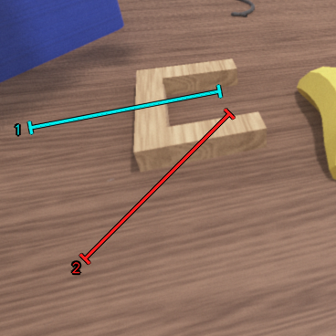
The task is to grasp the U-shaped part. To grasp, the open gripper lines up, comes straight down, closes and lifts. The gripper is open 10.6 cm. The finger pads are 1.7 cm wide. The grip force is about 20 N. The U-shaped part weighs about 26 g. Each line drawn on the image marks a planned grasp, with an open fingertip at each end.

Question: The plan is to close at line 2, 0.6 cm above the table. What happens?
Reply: It's held firmly, and lifts cleanly.
